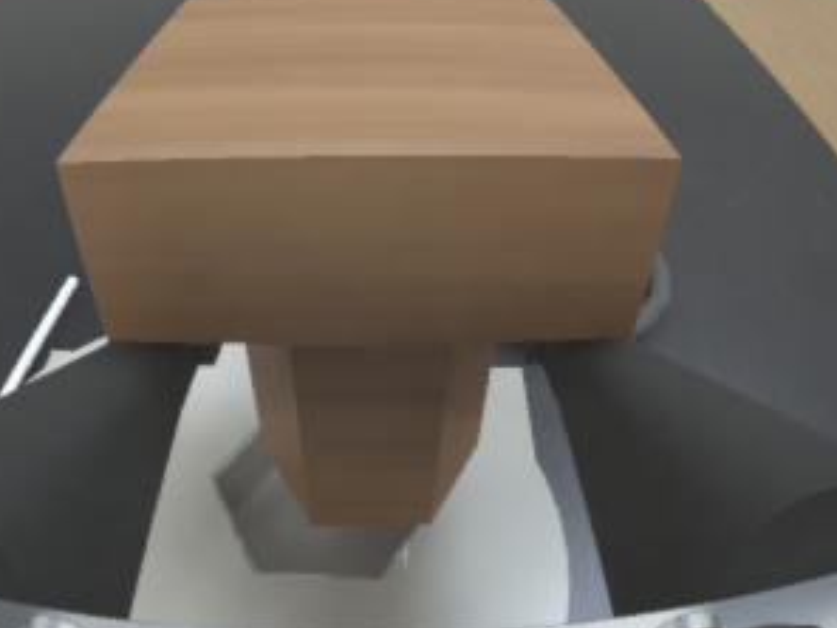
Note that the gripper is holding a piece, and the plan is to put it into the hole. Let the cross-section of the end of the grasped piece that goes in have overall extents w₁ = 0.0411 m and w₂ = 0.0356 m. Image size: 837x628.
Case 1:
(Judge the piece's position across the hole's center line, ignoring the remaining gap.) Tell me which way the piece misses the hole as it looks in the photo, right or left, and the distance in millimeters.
Right, 9 millimeters
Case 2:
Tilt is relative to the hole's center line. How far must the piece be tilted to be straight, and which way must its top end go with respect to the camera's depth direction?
2 degrees, top end toward the camera
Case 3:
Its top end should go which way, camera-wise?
Toward the camera.
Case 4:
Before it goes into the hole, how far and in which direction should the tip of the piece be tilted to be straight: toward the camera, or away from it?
2° away from the camera
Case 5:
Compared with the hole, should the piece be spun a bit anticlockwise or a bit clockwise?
clockwise
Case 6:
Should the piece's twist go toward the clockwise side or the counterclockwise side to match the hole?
clockwise
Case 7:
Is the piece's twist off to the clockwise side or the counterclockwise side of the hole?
counterclockwise
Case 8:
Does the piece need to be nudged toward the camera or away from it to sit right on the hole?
Toward it
